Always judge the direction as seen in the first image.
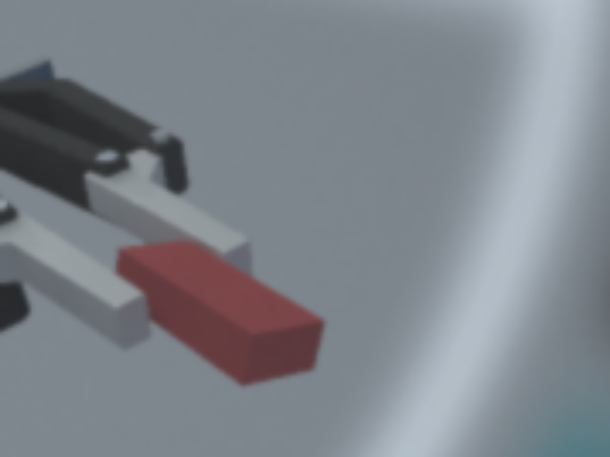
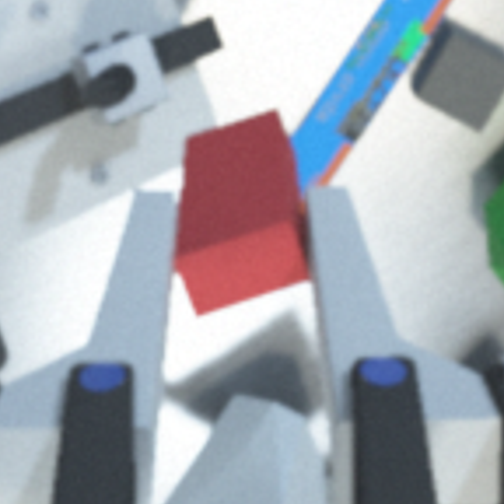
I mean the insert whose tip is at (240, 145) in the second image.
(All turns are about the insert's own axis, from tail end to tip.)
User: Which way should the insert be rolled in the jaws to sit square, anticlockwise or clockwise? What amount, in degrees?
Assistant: anticlockwise, 19 degrees
